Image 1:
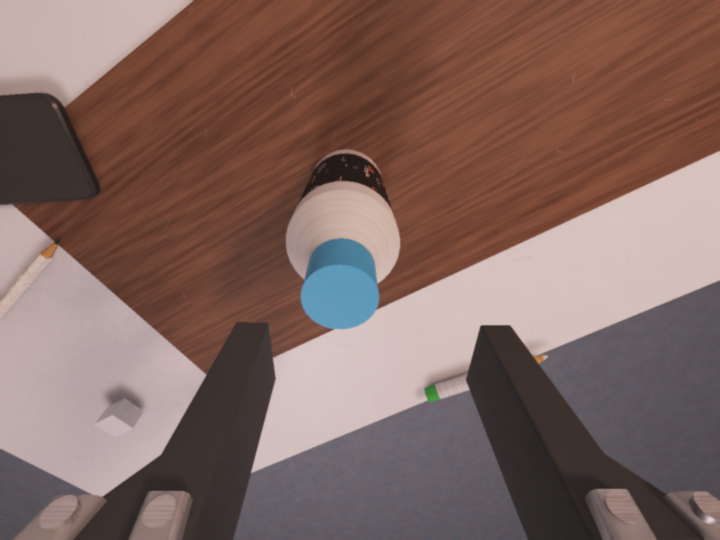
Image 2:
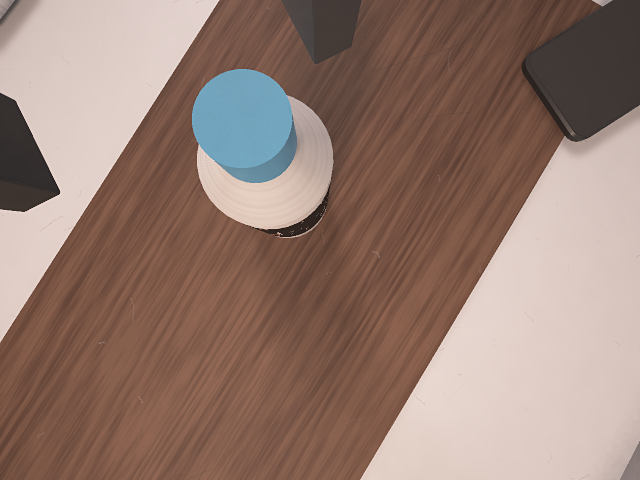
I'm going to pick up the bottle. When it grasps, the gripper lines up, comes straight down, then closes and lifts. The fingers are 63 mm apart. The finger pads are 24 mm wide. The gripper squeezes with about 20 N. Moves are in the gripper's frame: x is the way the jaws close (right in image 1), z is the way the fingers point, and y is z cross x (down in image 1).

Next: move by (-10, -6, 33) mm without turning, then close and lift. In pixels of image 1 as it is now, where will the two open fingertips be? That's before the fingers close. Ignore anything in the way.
(264, 280) and (425, 282)

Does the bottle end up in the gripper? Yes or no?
Yes
